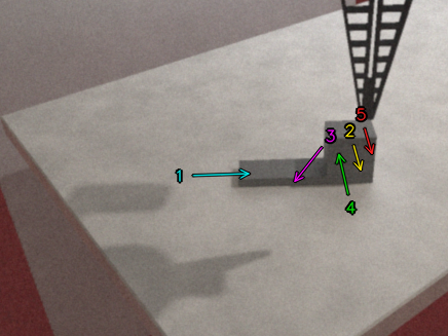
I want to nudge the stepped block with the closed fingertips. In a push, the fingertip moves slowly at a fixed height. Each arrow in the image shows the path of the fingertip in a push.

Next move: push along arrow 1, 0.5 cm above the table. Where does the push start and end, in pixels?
From (193, 175) to (248, 173)

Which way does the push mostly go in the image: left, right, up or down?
right

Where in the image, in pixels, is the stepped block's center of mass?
(330, 157)

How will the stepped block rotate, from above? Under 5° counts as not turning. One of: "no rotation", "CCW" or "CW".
no rotation
